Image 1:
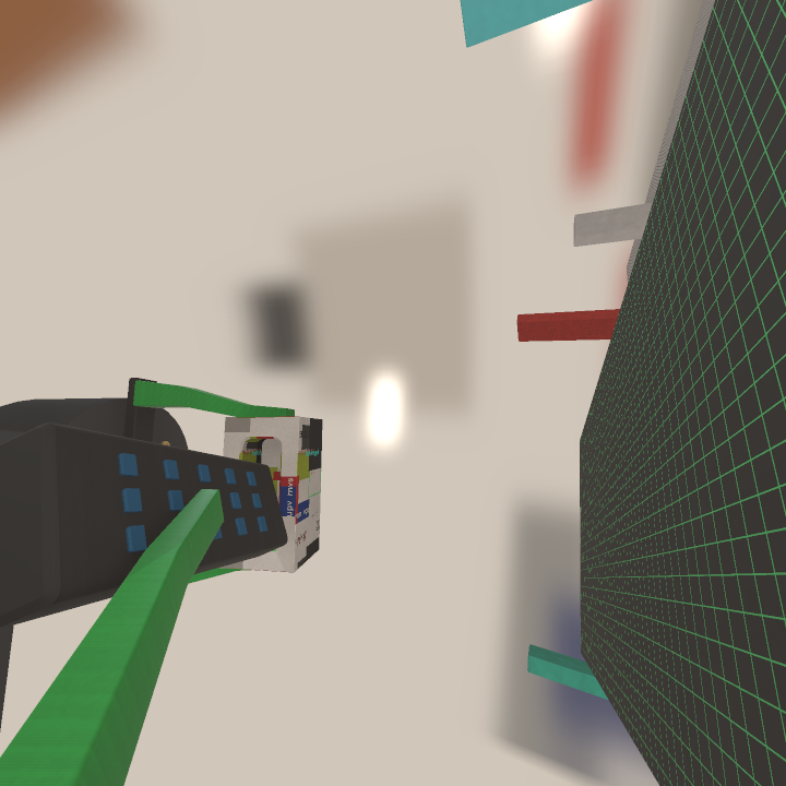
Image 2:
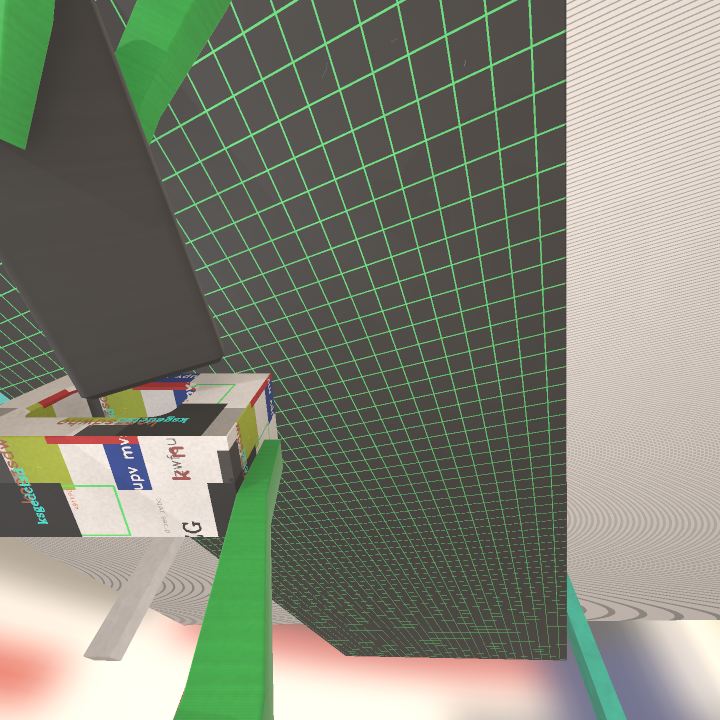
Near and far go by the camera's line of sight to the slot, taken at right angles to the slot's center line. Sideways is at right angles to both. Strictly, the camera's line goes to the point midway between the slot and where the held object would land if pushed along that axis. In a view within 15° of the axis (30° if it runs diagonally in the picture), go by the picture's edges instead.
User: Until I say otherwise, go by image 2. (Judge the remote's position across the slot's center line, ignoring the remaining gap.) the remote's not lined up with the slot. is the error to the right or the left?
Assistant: to the right

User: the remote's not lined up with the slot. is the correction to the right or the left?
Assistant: to the left

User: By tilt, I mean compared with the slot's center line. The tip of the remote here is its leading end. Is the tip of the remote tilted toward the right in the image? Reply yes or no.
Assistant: yes

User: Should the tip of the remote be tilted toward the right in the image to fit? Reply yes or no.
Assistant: no
